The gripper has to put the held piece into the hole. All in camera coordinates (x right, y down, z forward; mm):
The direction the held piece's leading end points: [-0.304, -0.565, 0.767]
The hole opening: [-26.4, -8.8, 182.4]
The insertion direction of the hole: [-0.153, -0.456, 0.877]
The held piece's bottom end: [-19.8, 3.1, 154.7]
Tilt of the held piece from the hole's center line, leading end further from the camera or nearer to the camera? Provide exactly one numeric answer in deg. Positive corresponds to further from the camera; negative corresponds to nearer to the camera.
-9

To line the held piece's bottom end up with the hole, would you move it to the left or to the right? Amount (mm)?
left, 2 mm

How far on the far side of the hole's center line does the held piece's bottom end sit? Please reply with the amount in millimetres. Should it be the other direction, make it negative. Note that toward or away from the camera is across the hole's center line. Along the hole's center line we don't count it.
-2

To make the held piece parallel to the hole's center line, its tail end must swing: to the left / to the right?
left
